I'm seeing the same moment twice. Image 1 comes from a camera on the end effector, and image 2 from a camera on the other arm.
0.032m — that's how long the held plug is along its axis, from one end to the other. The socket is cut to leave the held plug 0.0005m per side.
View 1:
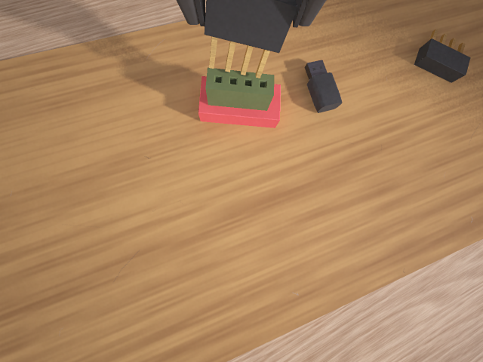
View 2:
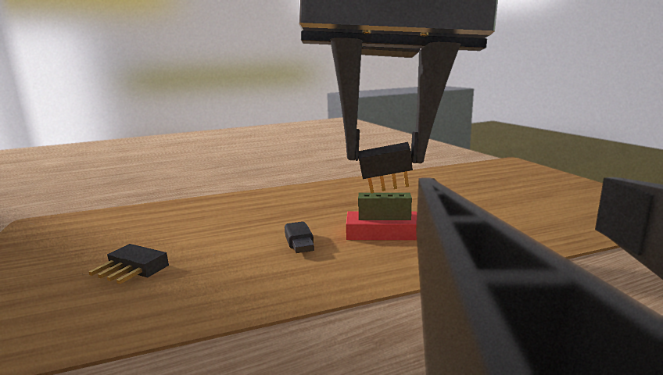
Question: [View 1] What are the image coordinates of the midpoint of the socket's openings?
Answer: (240, 81)
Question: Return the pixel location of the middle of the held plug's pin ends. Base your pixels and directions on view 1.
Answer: (235, 71)
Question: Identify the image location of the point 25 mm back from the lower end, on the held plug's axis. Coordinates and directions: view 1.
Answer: (249, 10)
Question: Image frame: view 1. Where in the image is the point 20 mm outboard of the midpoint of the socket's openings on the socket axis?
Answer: (244, 50)
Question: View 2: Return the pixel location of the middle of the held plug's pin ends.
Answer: (389, 189)
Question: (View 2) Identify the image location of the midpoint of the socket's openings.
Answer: (384, 195)
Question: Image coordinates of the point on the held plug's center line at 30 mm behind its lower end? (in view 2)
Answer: (383, 152)
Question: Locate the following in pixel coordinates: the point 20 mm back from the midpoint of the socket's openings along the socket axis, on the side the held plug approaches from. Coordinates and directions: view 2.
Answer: (384, 167)
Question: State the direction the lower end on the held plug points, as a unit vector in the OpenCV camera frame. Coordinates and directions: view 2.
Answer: [0.20, 0.79, 0.58]
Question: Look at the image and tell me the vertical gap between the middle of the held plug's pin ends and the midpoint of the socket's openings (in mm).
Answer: 5.0 mm
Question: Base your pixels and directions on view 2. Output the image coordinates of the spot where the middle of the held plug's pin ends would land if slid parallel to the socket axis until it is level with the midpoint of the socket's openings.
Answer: (389, 196)
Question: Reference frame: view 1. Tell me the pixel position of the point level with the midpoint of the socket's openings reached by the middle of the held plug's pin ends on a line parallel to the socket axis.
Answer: (234, 78)
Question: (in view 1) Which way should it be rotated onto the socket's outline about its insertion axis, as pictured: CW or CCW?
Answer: CW
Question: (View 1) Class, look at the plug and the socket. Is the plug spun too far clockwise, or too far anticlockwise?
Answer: anticlockwise
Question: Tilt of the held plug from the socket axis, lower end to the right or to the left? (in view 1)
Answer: left
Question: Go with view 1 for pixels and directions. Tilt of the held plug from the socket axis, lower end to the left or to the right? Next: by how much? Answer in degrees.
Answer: left, 8°
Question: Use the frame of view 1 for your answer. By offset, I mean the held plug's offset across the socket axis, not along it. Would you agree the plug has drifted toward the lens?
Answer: No
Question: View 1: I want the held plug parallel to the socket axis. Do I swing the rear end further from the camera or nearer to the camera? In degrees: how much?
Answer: nearer, 19°
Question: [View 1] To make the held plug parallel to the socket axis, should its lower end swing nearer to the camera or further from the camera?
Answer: further
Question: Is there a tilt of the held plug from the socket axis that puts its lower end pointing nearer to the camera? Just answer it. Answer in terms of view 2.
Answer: no
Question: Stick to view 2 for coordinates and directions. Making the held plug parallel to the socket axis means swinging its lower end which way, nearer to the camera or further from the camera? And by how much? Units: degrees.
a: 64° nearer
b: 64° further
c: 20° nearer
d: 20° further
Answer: c
